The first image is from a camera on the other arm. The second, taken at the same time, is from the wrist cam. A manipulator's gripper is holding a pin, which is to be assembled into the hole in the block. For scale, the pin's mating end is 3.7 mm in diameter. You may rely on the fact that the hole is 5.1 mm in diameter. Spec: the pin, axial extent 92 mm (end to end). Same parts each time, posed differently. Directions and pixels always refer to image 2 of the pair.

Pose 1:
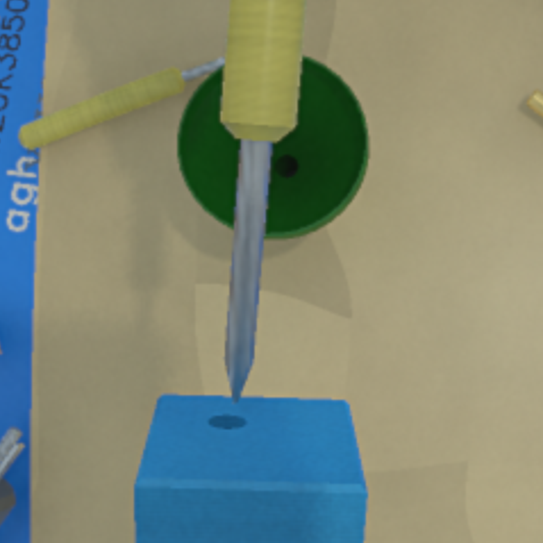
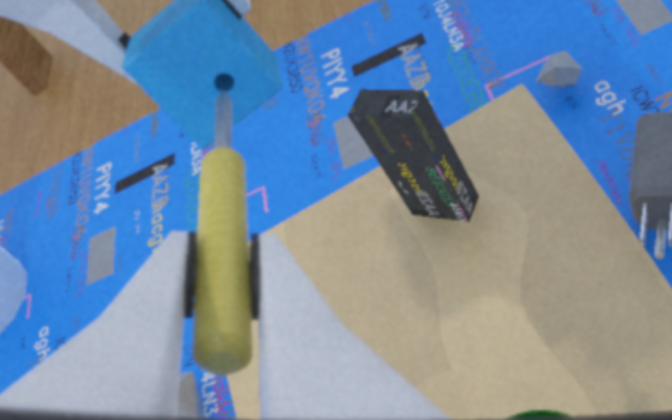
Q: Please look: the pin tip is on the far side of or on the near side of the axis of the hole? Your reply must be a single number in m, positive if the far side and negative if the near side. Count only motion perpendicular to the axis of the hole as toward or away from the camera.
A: 0.001
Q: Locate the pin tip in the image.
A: [223, 91]

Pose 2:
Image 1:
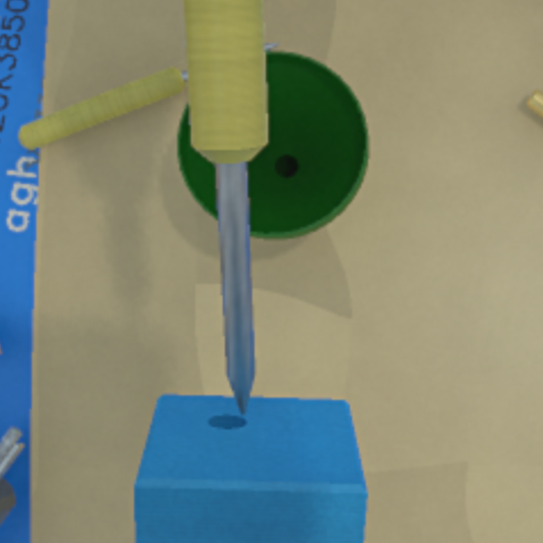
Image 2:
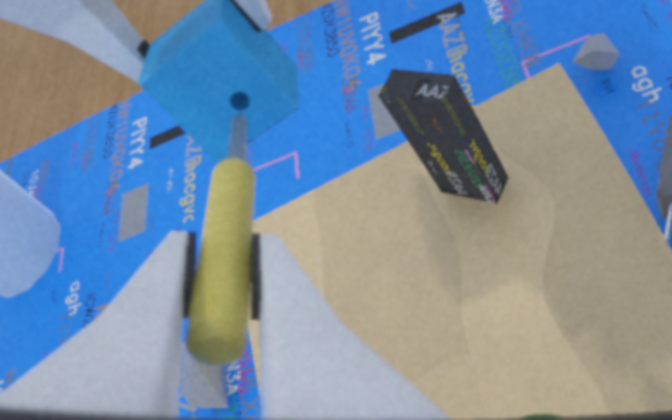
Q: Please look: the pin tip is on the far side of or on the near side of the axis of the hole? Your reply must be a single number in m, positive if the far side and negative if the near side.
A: 0.003
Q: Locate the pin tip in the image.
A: [240, 113]

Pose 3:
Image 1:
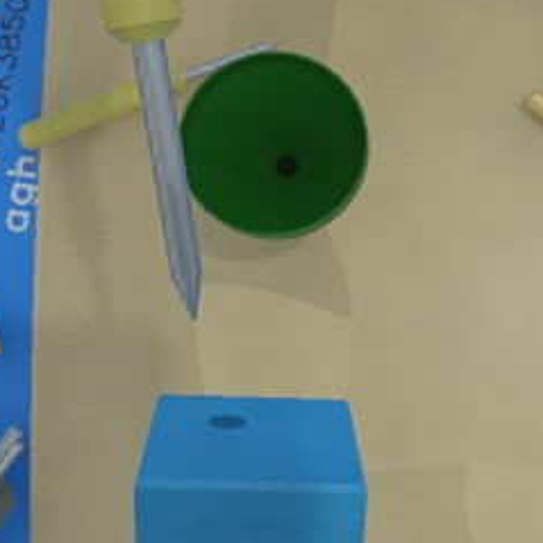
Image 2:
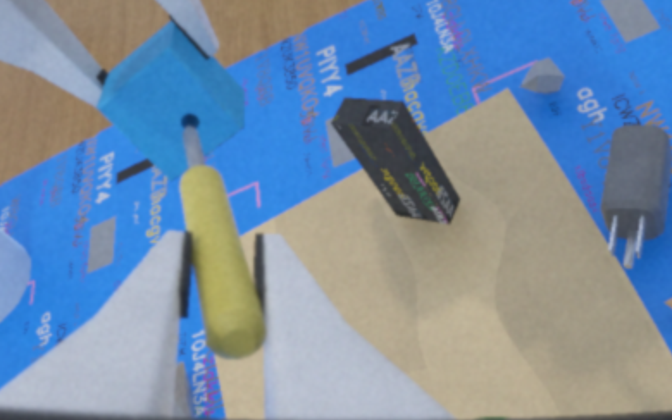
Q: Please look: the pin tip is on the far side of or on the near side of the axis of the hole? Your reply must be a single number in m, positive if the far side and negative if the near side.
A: -0.006
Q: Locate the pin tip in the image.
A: [188, 127]

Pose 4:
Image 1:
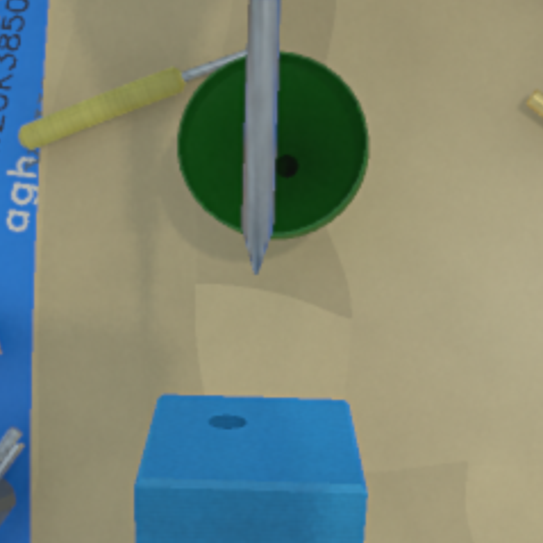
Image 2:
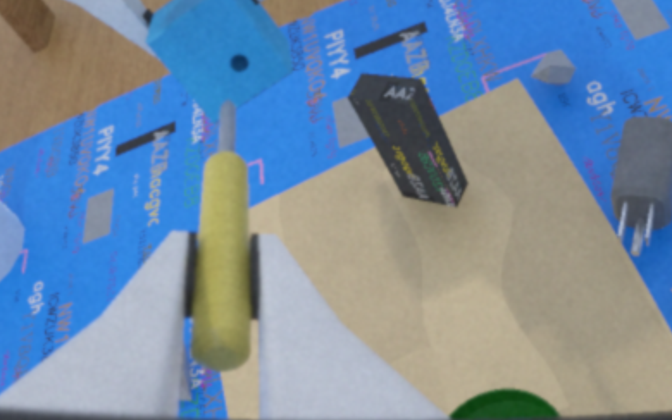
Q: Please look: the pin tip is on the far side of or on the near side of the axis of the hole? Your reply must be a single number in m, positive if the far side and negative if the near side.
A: 0.002
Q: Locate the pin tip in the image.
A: [228, 99]

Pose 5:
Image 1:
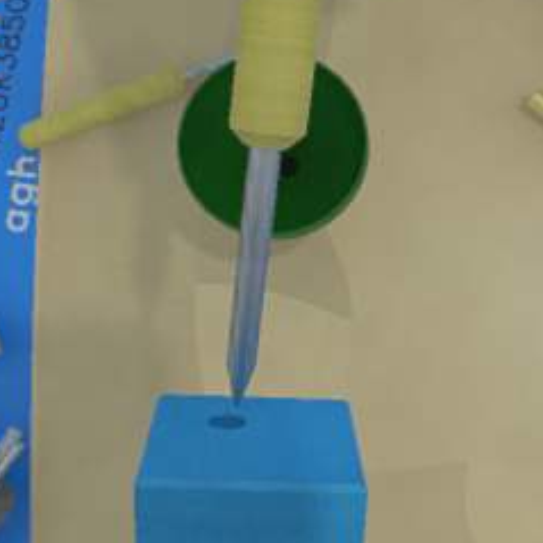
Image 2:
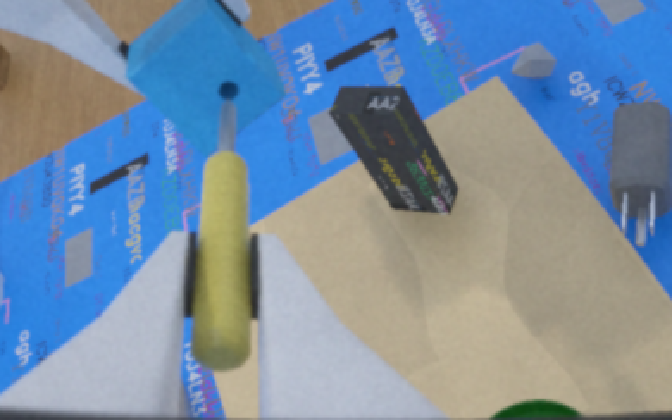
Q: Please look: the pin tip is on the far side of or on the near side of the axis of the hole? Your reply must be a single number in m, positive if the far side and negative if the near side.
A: 0.002
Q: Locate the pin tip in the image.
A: [228, 99]

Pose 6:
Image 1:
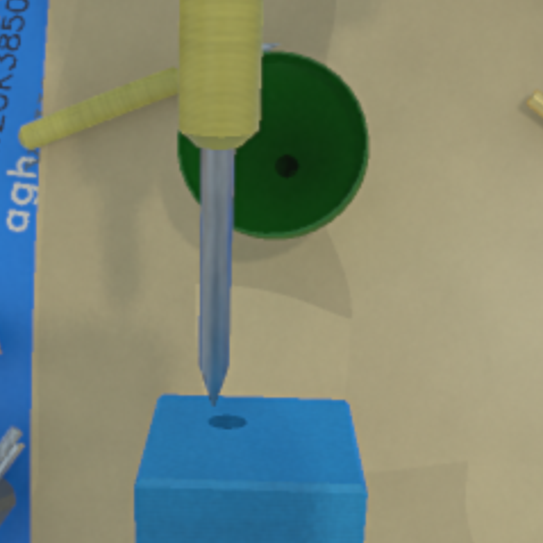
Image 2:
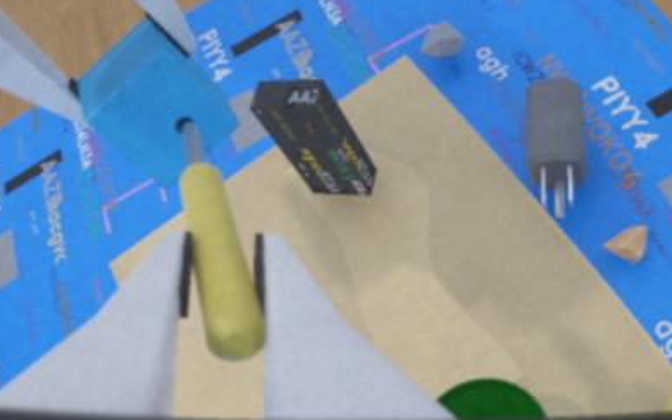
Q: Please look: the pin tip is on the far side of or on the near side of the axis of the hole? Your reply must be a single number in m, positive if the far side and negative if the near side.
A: -0.002
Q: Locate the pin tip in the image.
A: [187, 122]
